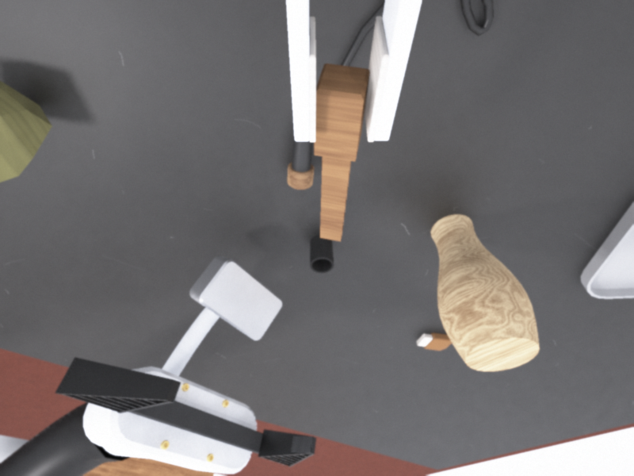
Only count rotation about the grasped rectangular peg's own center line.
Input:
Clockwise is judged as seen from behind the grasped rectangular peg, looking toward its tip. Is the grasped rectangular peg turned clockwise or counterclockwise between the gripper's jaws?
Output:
clockwise
